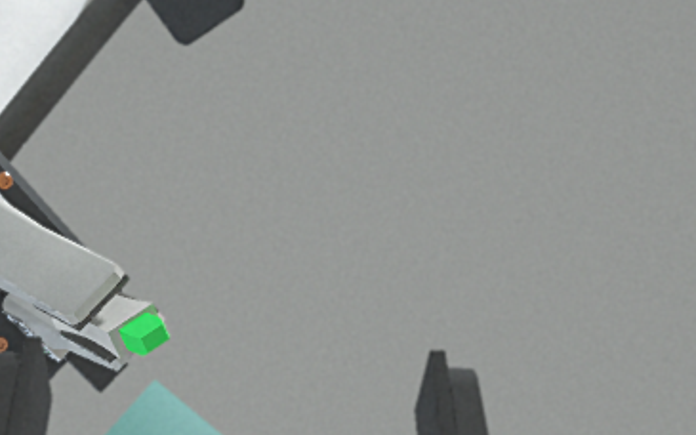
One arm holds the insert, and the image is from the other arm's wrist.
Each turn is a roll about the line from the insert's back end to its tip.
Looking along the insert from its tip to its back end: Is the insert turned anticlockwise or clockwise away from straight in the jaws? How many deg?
16° clockwise
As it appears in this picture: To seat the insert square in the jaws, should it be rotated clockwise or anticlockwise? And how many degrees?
16° anticlockwise
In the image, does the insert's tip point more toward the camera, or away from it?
toward
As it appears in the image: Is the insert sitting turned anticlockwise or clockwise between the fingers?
clockwise
